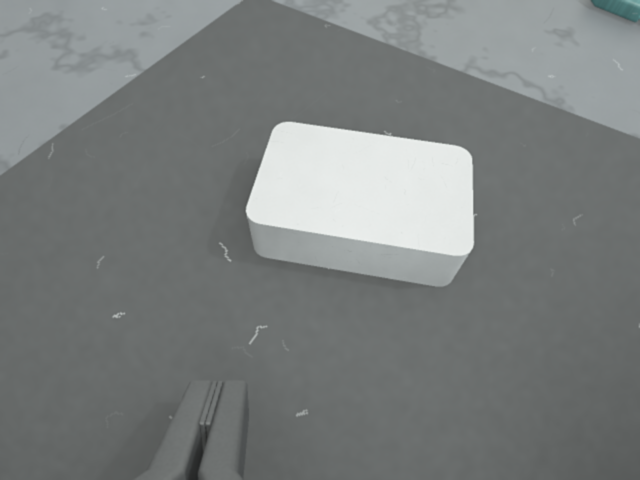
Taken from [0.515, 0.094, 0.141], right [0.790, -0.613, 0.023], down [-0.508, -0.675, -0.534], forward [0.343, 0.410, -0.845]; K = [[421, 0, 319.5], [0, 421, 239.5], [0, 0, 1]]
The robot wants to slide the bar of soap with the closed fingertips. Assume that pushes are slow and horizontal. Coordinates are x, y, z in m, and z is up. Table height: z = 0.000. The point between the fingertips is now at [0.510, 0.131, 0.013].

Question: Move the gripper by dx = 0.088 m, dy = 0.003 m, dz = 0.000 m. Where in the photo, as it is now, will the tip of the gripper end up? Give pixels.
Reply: [427, 239]

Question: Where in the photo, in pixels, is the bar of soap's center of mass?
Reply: [361, 201]

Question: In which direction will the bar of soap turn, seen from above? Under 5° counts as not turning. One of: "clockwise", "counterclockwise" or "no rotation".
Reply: counterclockwise
